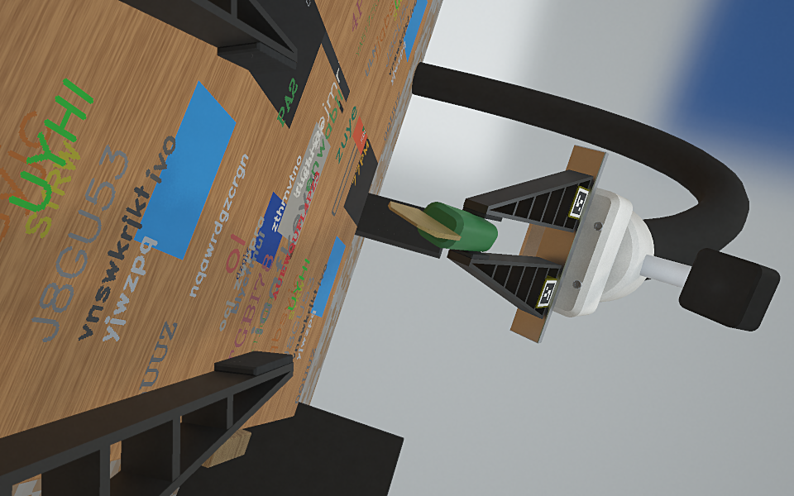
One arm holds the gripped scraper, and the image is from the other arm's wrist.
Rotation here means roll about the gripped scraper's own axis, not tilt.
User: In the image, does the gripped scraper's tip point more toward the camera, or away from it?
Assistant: Toward
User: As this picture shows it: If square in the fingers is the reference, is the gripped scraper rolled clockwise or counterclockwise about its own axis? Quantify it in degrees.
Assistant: Clockwise, 13.2 degrees
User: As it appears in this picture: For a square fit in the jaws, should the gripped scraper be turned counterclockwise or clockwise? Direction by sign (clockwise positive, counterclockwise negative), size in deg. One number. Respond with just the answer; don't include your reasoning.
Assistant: -13.2
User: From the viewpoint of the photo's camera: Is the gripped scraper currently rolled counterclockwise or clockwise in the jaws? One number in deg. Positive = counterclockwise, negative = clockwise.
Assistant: -13.2
